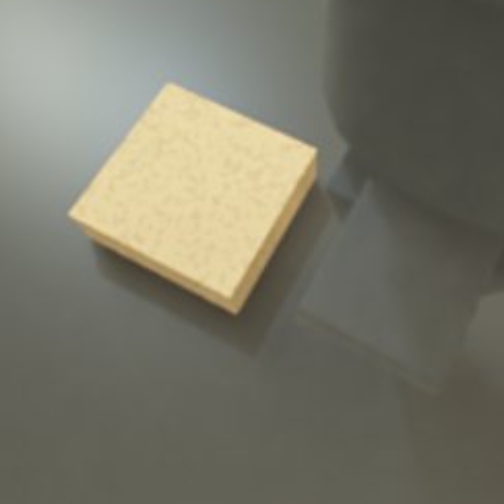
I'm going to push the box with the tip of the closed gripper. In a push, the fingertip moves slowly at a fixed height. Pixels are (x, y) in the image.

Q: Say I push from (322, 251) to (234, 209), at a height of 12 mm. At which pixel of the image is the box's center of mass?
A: (201, 194)

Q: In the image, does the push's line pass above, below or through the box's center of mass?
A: Through it

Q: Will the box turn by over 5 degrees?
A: No.
